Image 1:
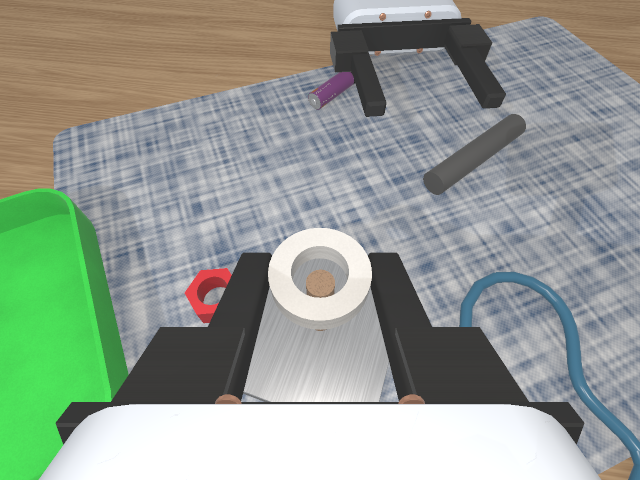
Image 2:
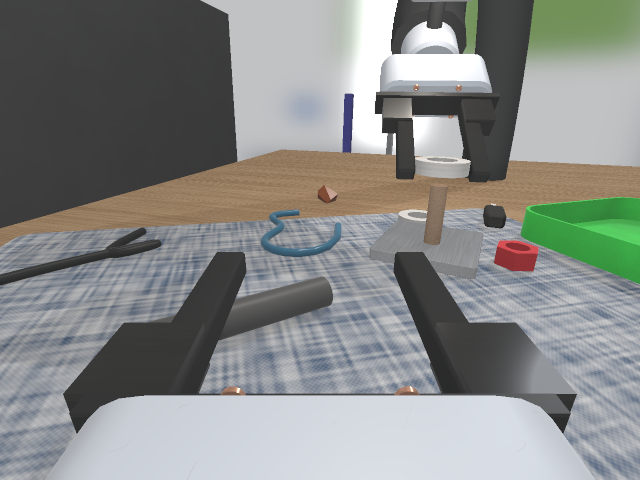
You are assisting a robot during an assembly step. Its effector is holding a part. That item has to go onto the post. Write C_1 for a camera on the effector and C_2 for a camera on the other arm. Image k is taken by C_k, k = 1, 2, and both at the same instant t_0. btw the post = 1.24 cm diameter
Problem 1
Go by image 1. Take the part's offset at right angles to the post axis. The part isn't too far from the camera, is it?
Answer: No, it isn't.
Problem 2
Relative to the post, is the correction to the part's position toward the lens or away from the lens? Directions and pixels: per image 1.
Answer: Away from the lens
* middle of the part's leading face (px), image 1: (320, 282)
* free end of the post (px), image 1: (320, 282)
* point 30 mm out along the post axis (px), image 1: (320, 246)
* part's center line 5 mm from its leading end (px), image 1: (320, 276)
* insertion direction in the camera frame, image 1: [0.00, 0.53, 0.85]
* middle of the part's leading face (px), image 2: (440, 173)
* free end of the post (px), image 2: (439, 185)
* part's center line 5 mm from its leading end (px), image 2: (441, 166)
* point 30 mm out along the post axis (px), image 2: (445, 143)
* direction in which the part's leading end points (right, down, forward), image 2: [-0.02, 0.94, 0.35]
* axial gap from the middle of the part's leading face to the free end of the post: 8.2 mm
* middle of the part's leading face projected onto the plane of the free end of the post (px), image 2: (438, 184)
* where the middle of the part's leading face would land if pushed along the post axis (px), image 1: (320, 290)
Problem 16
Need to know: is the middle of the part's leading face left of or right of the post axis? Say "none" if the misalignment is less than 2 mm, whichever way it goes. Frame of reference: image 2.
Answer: none
